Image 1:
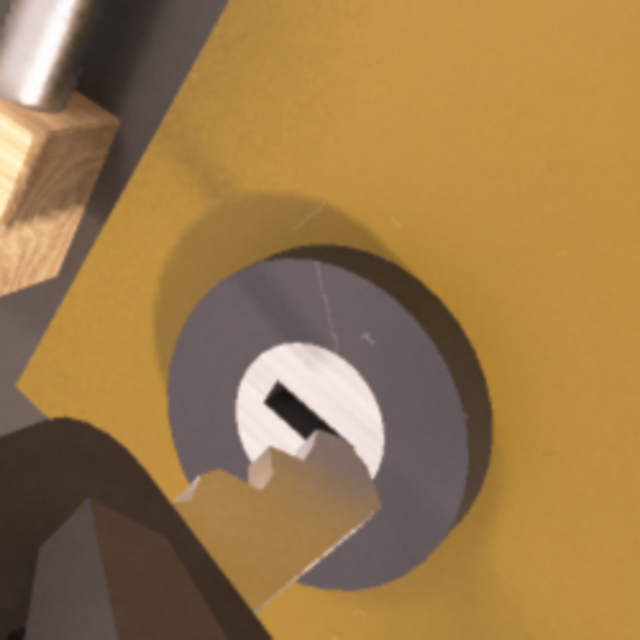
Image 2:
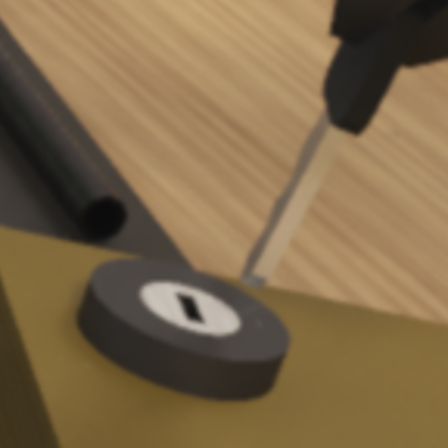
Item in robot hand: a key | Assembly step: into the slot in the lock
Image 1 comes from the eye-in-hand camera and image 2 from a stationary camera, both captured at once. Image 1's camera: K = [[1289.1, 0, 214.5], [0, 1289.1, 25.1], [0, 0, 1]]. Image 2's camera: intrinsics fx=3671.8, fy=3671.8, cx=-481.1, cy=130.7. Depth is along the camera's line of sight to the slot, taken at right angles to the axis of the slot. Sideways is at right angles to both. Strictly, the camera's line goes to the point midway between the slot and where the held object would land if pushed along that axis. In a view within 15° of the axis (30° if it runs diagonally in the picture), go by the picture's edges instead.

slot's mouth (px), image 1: (308, 424)
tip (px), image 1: (346, 462)
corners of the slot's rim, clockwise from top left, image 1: (277, 378), (355, 446), (339, 470), (262, 402)
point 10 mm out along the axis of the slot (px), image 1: (256, 461)
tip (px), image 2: (249, 282)
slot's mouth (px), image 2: (190, 308)
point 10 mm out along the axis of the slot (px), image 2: (212, 248)
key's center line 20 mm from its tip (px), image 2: (311, 164)
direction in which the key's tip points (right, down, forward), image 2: [-0.37, 0.86, 0.36]
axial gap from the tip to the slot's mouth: 8.7 mm
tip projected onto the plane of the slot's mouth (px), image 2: (230, 334)
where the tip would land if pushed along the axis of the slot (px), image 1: (386, 429)

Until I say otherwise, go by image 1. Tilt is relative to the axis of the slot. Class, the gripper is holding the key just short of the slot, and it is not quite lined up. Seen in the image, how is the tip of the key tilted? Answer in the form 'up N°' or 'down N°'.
down 3°

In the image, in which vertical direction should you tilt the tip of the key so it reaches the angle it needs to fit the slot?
Up

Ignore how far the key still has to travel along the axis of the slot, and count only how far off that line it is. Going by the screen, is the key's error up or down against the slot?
The error is down on the screen.

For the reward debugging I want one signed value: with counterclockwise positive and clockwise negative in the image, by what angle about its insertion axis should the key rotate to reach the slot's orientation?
10°

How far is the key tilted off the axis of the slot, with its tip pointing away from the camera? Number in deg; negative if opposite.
+7

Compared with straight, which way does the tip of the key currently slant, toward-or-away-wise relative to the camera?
Away from the camera

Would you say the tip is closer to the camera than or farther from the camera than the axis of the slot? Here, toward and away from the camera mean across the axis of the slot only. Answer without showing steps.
closer

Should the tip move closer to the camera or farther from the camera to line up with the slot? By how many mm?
6.3 mm farther
